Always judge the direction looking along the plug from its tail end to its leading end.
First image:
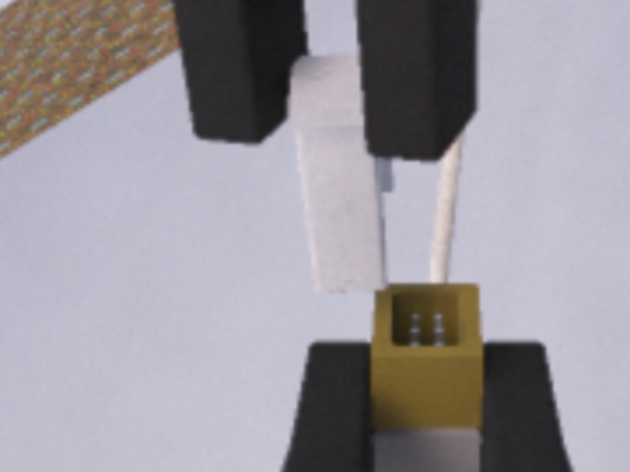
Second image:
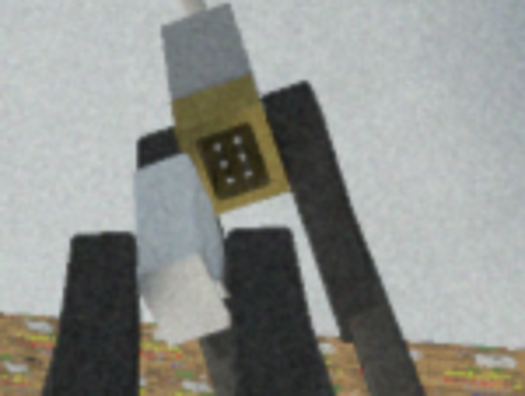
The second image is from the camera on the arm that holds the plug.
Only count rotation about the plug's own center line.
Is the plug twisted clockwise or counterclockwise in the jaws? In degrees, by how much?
Counterclockwise, 21 degrees
